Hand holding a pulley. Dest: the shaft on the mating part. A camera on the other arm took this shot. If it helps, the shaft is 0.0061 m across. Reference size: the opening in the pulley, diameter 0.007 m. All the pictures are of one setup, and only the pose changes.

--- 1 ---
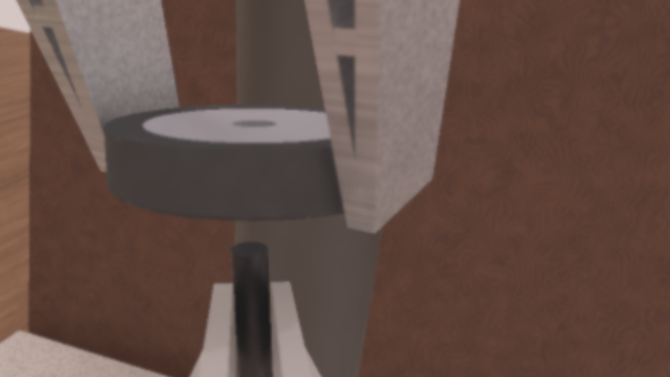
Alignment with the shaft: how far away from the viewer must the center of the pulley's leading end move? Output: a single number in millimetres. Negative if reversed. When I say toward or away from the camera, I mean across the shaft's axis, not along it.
1.3
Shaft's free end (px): (249, 248)

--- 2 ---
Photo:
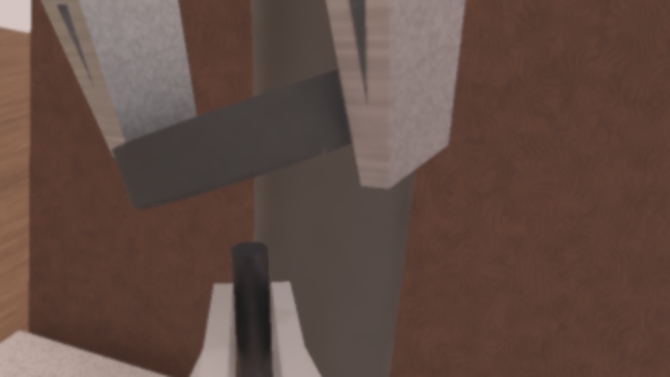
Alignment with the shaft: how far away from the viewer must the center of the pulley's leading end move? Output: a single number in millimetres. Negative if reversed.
3.6
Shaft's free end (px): (249, 248)

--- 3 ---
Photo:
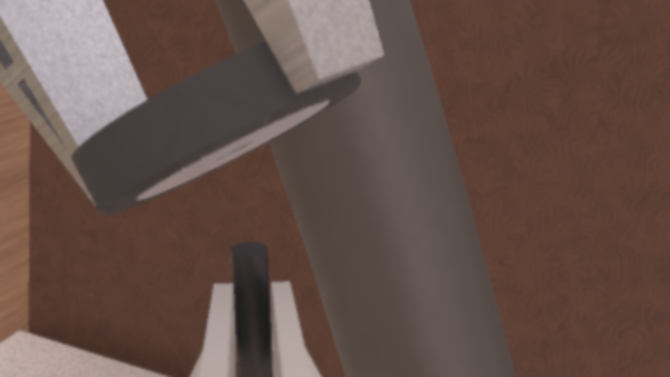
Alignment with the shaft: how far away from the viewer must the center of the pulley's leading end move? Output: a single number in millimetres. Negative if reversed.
0.3
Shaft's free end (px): (249, 248)

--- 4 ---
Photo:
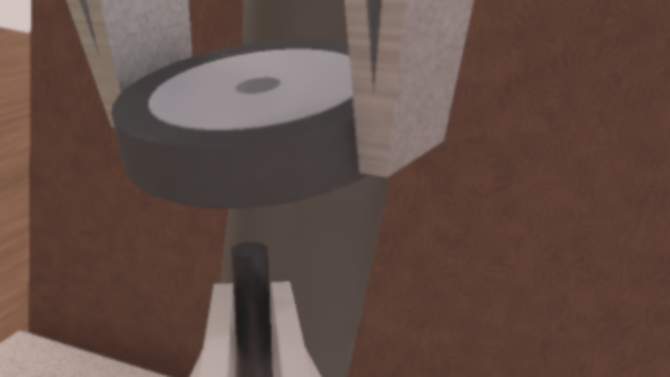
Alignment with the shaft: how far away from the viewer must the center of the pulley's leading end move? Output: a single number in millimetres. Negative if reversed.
-2.3
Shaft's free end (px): (249, 248)

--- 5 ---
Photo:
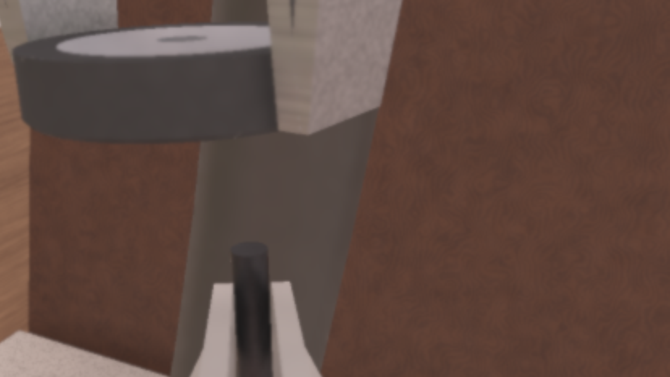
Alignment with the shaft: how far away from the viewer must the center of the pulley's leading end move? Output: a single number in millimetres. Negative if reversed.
8.6
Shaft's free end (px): (249, 248)

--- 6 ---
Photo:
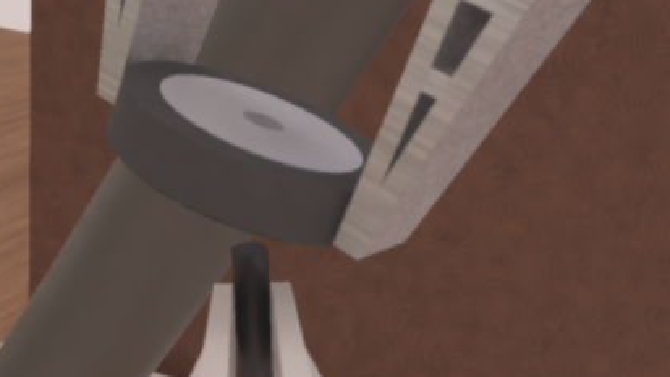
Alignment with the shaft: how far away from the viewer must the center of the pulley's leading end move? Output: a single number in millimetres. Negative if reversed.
-3.2
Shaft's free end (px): (249, 248)

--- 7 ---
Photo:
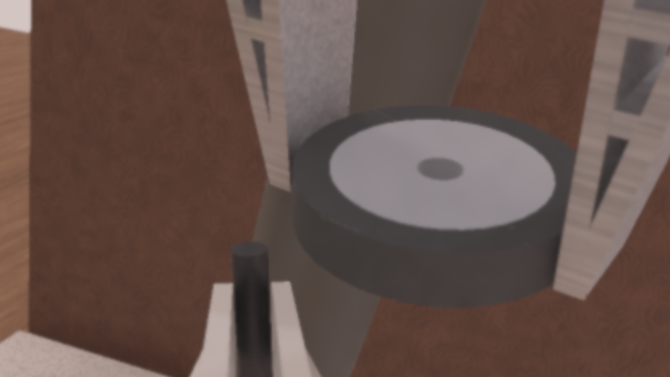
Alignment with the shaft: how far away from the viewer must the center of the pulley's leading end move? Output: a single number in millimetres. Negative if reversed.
1.0
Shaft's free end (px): (249, 248)

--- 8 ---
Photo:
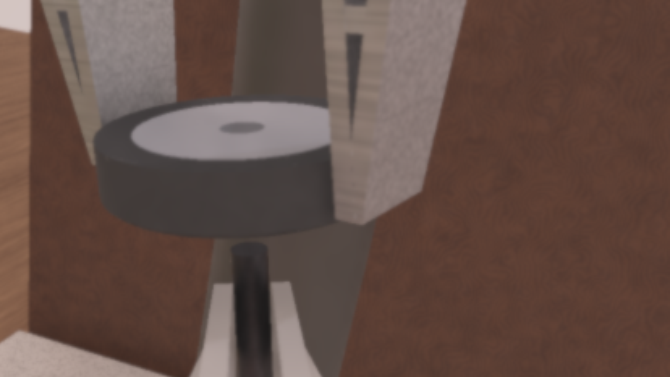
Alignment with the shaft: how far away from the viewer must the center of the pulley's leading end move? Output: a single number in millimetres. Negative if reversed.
0.0
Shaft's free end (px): (249, 248)
